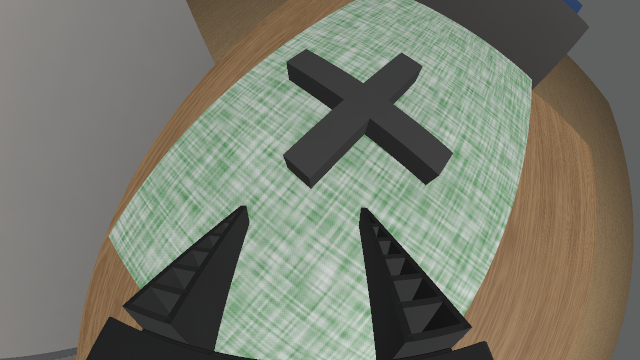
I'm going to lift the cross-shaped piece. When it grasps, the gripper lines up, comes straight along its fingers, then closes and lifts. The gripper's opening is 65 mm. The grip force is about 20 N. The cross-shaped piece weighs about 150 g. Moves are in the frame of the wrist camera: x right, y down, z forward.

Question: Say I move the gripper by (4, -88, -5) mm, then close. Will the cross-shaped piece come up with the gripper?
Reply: No
